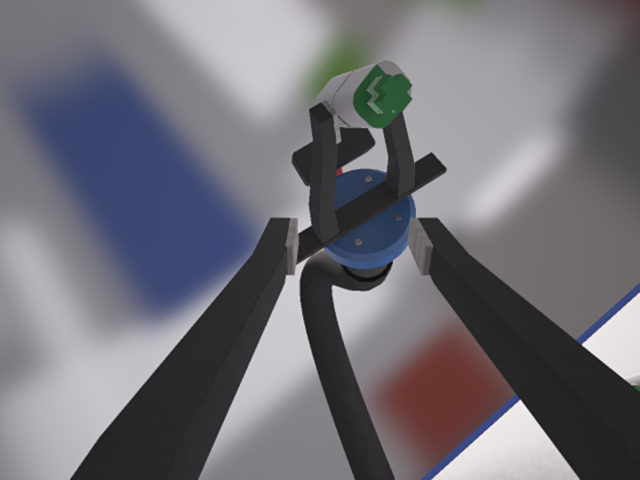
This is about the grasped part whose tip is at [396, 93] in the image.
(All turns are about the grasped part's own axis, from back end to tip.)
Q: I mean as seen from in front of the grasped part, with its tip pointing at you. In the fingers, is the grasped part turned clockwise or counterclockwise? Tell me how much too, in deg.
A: Counterclockwise, 22 deg

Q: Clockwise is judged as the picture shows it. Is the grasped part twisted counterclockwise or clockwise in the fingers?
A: Counterclockwise

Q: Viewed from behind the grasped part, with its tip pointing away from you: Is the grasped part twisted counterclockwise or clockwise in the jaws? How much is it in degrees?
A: Clockwise, 22 deg

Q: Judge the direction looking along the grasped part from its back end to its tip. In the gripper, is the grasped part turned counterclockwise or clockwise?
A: Clockwise
